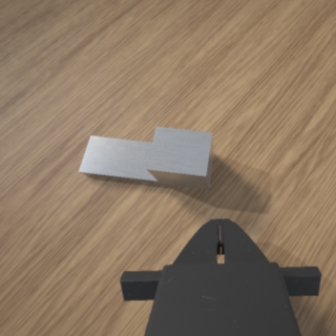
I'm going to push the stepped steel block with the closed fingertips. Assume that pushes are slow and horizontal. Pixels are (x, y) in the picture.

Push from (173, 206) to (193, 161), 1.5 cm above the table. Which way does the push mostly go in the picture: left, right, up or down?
up

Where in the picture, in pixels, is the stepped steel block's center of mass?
(167, 160)

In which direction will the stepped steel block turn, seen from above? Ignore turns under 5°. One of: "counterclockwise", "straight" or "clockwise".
counterclockwise
